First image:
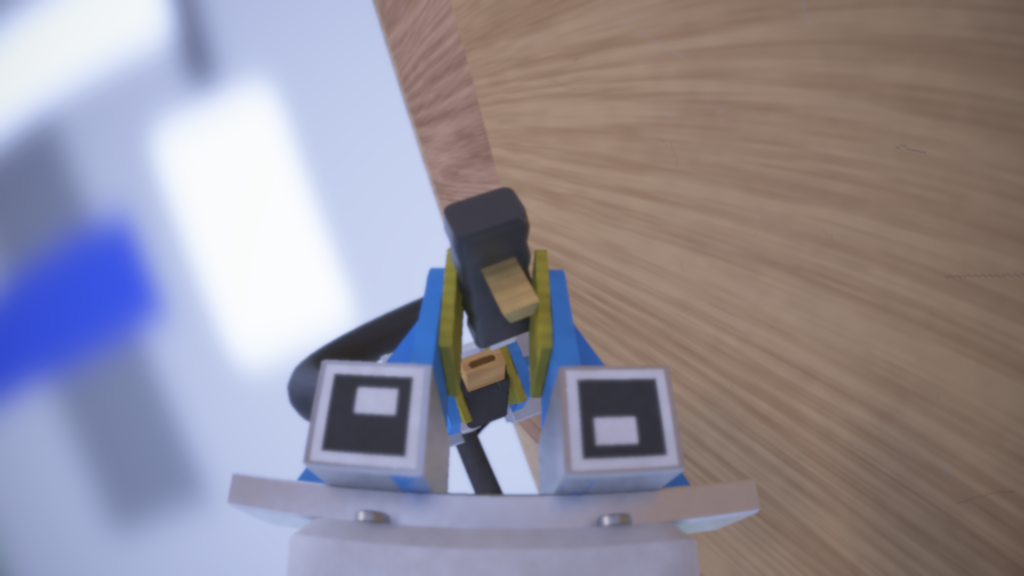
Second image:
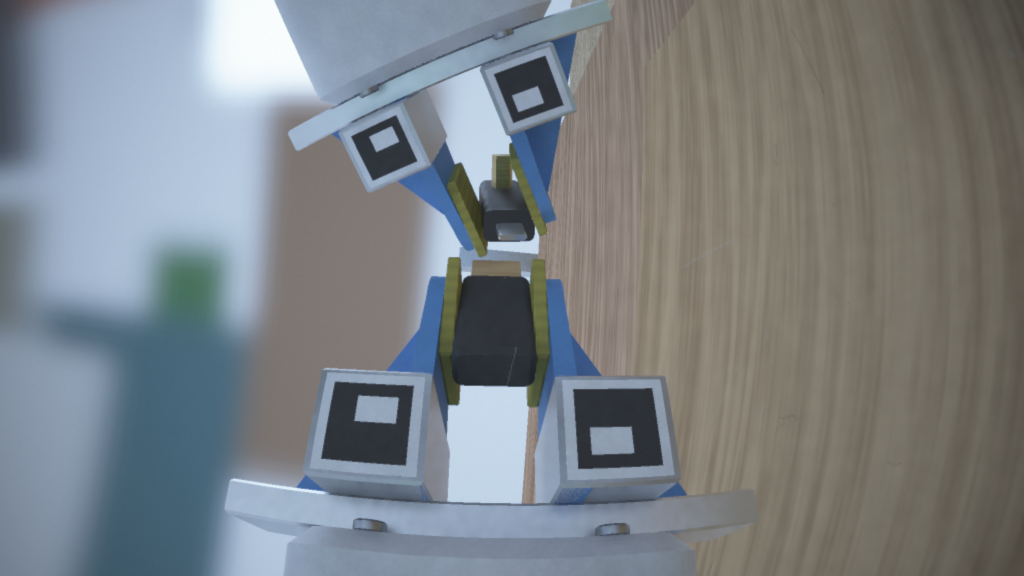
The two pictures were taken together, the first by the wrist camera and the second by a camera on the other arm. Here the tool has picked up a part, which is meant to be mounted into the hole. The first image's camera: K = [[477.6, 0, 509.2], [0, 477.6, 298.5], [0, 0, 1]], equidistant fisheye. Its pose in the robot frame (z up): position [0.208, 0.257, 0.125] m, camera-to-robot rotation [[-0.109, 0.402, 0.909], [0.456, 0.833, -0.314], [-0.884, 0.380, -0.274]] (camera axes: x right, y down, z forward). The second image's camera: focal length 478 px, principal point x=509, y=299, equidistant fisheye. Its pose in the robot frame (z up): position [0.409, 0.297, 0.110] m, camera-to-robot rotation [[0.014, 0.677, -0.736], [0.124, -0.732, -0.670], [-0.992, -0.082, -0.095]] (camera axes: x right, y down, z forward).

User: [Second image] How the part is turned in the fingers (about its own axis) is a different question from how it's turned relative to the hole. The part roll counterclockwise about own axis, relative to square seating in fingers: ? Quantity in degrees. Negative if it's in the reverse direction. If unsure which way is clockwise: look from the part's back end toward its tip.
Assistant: 22
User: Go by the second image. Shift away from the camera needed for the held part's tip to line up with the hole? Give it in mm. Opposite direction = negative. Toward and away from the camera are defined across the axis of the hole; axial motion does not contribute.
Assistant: 3.2
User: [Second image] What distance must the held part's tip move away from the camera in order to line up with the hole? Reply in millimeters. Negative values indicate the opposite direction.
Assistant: 3.2
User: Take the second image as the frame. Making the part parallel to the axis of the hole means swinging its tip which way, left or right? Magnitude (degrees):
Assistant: Left, 5°
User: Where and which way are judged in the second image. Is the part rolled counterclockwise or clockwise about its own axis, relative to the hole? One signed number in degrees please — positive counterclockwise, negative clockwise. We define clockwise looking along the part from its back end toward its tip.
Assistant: -1
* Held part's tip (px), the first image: x=502, y=343
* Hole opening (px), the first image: x=482, y=361
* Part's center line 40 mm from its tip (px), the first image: x=485, y=221
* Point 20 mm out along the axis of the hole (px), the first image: x=481, y=318
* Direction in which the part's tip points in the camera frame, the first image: [0.06, 0.58, 0.81]
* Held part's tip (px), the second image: x=512, y=237
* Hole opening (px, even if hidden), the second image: x=496, y=271
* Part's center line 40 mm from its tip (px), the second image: x=499, y=193
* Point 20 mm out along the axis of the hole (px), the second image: x=496, y=236
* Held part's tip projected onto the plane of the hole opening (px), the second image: x=513, y=258
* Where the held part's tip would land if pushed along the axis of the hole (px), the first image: x=501, y=366
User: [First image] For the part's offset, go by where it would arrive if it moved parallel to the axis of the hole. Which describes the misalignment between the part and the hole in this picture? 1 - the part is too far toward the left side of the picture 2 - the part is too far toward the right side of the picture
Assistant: 2
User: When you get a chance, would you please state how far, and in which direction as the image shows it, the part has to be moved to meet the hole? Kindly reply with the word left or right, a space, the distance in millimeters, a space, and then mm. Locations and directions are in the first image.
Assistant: left 4.9 mm
